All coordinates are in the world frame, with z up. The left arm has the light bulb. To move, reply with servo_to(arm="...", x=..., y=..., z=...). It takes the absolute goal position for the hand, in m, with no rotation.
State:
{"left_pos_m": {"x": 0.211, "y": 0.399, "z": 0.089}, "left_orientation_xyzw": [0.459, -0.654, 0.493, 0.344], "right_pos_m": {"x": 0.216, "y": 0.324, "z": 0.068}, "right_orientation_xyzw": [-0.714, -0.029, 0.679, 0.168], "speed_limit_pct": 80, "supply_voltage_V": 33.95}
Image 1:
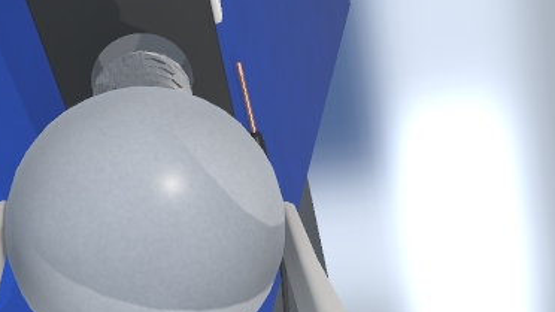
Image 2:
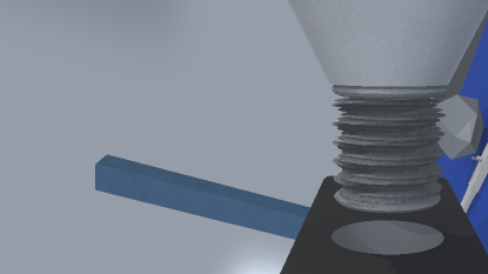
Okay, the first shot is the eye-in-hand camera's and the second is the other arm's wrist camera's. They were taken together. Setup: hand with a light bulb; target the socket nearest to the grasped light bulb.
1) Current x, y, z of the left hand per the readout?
{"x": 0.211, "y": 0.399, "z": 0.089}
